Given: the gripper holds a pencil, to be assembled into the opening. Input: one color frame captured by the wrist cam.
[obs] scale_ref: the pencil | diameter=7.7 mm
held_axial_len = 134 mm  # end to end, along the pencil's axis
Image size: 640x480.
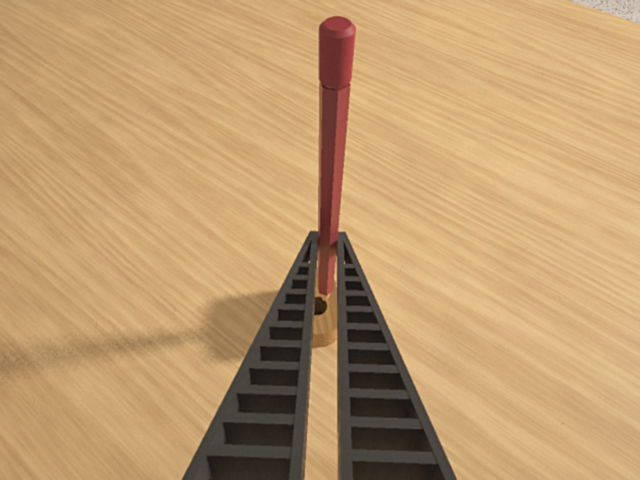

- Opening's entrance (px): [317, 305]
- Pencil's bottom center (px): [324, 301]
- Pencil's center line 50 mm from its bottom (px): [327, 245]
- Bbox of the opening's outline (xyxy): [306, 296, 327, 315]
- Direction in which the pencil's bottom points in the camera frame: [-0.01, 0.56, 0.83]
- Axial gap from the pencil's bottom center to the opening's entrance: 0.2 mm
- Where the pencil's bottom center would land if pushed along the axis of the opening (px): [324, 301]
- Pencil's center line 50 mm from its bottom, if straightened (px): [325, 250]
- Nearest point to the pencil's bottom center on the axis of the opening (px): [317, 305]
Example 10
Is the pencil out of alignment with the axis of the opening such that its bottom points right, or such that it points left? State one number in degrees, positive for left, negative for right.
1
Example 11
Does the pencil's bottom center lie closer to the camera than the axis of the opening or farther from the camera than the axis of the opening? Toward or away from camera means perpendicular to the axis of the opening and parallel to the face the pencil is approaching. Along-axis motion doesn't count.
Farther
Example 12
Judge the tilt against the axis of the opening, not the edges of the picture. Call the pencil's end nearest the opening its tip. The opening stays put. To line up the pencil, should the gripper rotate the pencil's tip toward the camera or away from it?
Rotate the tip 2° away from the camera.
